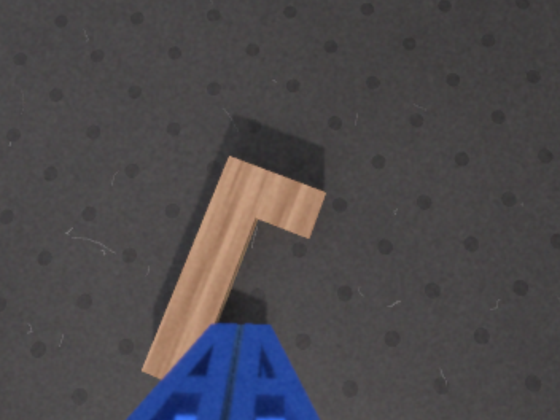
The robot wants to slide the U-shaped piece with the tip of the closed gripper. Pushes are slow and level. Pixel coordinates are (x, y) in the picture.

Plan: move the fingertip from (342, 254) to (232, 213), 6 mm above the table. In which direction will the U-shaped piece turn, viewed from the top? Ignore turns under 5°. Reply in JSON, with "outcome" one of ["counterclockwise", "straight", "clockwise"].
{"outcome": "counterclockwise"}
